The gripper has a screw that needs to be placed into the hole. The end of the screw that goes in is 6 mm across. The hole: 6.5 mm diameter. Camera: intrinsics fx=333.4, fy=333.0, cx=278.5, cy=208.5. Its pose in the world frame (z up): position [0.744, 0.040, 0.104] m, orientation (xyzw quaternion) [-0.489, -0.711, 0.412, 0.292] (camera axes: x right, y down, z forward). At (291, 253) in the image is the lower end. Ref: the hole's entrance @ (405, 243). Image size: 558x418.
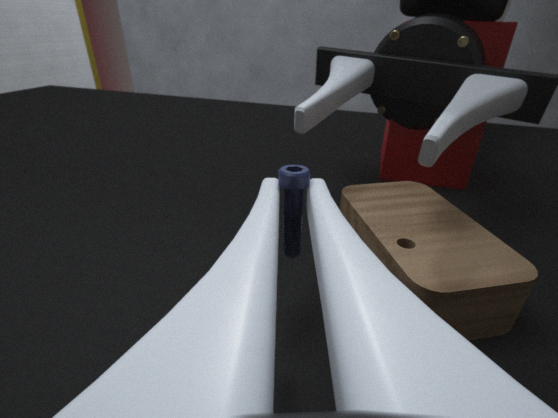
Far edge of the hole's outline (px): (405, 238)
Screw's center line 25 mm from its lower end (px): (293, 182)
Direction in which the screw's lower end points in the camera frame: [-0.01, 0.90, 0.44]
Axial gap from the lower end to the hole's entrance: 2.3 mm
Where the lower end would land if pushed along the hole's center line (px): (291, 258)
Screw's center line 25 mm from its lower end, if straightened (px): (294, 184)

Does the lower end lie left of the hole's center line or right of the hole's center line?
Left

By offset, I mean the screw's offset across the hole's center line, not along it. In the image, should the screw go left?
No

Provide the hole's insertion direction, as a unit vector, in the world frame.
[0.00, 0.00, -1.00]

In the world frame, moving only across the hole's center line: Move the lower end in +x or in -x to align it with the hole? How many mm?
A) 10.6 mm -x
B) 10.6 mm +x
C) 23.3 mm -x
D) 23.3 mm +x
C

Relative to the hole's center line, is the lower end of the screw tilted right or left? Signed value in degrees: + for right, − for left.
1

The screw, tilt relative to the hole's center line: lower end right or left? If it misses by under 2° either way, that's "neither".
neither

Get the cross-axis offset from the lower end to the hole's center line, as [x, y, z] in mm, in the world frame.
[-23.3, 35.3, 0.0]

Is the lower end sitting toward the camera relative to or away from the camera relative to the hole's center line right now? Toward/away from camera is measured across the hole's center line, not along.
Toward

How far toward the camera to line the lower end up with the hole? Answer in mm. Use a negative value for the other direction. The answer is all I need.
-20.1

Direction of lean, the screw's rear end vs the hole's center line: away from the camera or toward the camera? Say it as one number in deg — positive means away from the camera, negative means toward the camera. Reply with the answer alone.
3

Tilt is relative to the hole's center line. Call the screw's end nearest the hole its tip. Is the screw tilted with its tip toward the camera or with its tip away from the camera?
It's tilted 3° with its tip toward the camera.
